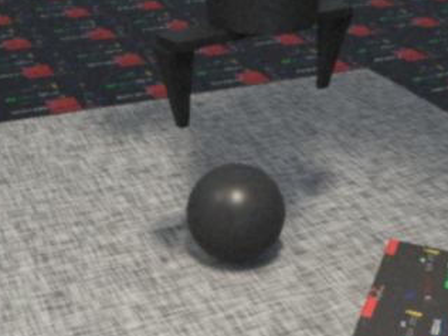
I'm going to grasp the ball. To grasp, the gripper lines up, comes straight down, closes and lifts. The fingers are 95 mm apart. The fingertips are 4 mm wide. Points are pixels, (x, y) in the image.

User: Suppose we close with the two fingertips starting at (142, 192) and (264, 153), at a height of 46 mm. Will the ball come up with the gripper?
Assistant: No
